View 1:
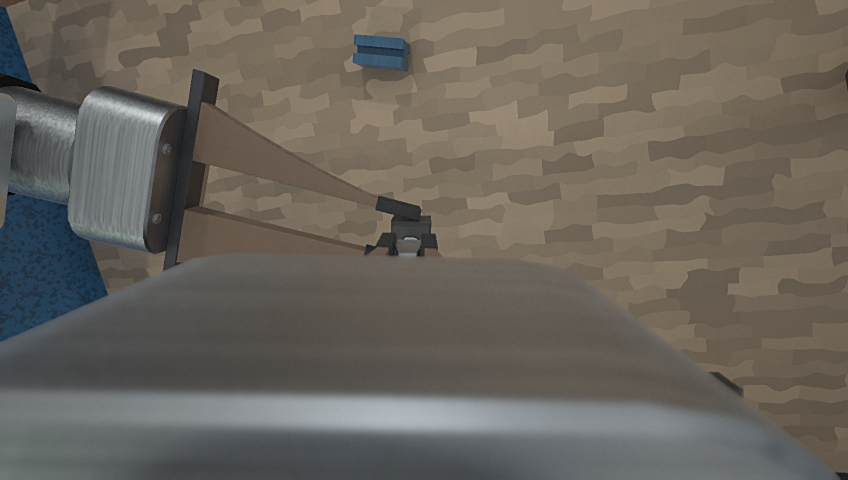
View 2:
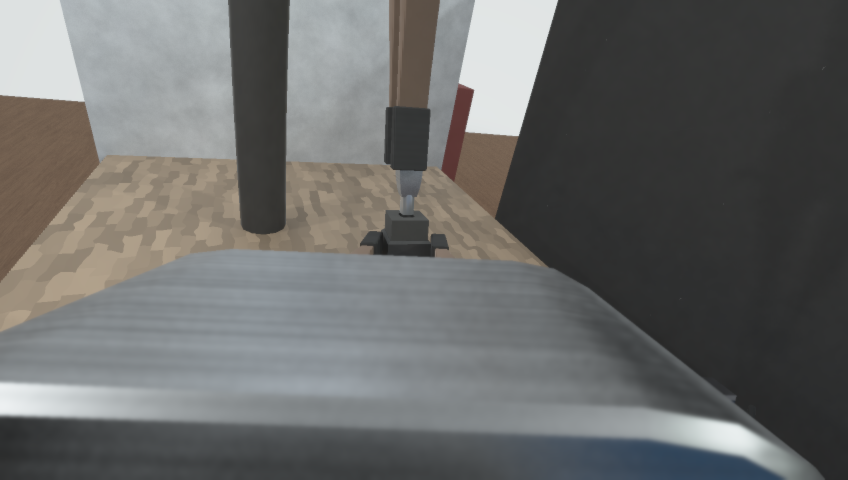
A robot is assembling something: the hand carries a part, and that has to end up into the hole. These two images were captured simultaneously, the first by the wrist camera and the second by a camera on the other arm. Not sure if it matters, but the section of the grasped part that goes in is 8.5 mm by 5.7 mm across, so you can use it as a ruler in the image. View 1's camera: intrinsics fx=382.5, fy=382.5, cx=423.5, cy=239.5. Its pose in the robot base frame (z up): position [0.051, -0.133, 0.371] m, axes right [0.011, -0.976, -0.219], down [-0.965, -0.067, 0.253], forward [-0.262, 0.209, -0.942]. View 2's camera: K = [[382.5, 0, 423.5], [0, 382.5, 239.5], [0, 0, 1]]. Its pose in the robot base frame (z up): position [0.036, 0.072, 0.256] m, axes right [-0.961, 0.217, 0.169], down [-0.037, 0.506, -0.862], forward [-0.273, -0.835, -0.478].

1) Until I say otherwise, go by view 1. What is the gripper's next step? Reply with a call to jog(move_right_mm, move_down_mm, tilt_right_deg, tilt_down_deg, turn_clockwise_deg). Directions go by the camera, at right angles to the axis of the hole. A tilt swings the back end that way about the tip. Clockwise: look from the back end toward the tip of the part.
jog(-0.1, 0.0, 0, 0, 0)
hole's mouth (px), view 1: (410, 242)
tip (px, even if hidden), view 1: (410, 242)
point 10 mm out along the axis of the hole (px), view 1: (409, 246)
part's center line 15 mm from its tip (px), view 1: (409, 249)
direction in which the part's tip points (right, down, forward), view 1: [0.00, -0.21, 0.98]
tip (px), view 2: (406, 213)
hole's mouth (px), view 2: (406, 215)
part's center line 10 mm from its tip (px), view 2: (407, 191)
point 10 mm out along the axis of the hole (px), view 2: (407, 193)
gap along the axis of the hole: 0.9 mm
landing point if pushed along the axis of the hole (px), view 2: (406, 215)
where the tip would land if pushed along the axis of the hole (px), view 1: (410, 242)
